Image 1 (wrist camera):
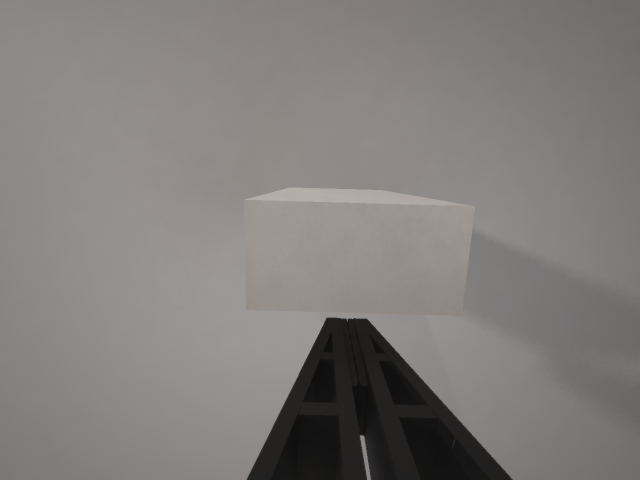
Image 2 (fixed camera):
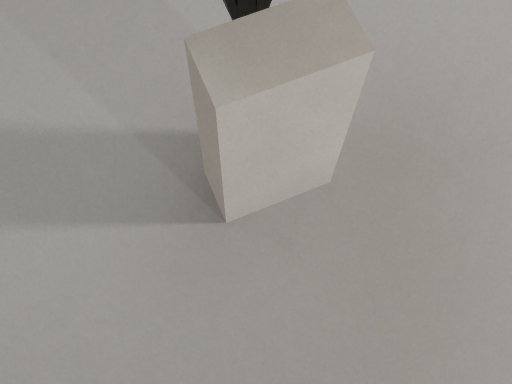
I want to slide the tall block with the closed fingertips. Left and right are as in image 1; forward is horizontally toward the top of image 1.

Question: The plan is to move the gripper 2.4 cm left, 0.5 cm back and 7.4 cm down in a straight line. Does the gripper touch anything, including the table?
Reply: No
